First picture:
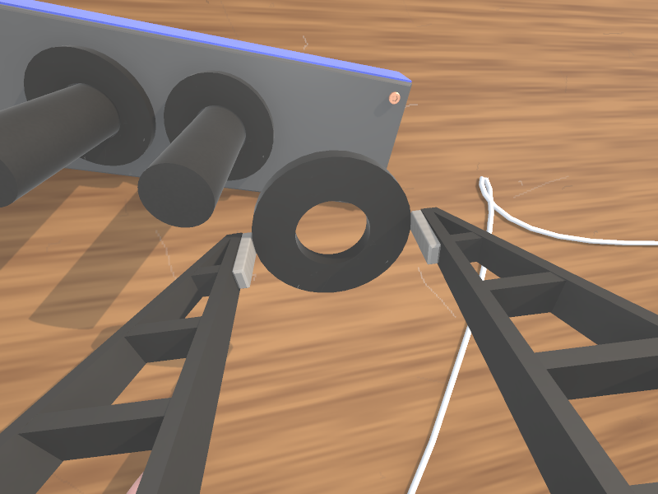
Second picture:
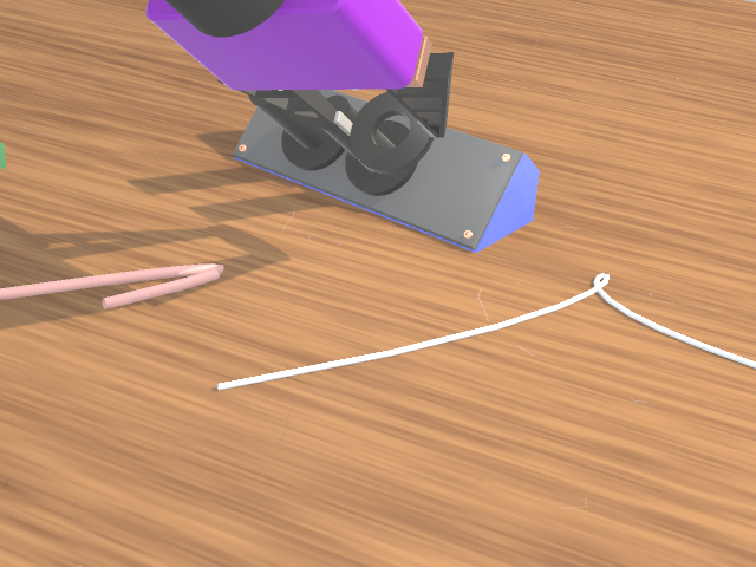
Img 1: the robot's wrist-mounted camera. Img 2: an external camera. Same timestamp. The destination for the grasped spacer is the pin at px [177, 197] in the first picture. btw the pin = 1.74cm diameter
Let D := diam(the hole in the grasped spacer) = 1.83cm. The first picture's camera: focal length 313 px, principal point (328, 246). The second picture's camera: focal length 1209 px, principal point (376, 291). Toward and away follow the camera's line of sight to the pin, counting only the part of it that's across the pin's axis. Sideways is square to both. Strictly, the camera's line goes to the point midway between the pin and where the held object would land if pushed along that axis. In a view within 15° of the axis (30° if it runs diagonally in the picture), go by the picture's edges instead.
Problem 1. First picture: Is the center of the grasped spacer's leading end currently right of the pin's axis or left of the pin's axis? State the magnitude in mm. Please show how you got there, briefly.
Leading end at (331, 225), pin at (177, 197)
Gap along the axis ≈ 3.0 mm
Pushed straight on, it lands at (330, 218)
Its miss has a component of 153.7 px right
Scale that way ≈ 4.11 px/mm
Offset = 153.7 / 4.11 = 37.4 mm
Answer: Right, 37.4 mm

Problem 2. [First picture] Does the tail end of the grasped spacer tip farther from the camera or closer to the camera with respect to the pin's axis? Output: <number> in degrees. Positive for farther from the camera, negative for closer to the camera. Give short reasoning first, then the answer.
If it were straight, the grasped spacer would be seen about 34° from end-on
It's seen about 32° from end-on
Its tail end leans 34 - 32 = 2° closer to the camera, so its leading end points farther from the camera
Answer: -2

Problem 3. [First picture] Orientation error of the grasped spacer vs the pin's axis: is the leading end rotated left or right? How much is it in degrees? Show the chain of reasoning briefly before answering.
Leading end at (331, 225)
10 mm back along its center line: (336, 248)
If it were straight, that would be at (334, 249)
The difference has a component of 1.6 px right
At about 4.22 px/mm, that's 1.6 / 4.22 = 0.4 mm
Its tail end leans asin(0.4 / 10) = 2° that way, so its leading end points left
Answer: Left, 2 degrees
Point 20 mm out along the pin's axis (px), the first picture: (143, 248)
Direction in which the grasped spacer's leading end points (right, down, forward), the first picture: [-0.12, -0.58, 0.81]
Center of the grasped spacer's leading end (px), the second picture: (394, 134)
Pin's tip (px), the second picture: (333, 112)
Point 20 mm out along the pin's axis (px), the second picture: (312, 93)
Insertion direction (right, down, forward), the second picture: [0.43, 0.31, 0.85]
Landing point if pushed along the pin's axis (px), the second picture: (397, 137)

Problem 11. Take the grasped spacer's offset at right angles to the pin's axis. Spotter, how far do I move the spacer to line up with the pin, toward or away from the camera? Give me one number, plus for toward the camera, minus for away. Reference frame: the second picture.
-35.8 mm

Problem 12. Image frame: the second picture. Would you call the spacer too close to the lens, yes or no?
Yes

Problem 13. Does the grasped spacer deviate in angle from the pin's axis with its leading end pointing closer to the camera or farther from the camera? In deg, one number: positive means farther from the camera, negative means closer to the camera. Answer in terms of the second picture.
2

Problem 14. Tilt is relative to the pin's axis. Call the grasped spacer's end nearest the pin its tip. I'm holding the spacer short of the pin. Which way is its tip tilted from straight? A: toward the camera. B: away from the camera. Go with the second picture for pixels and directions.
B
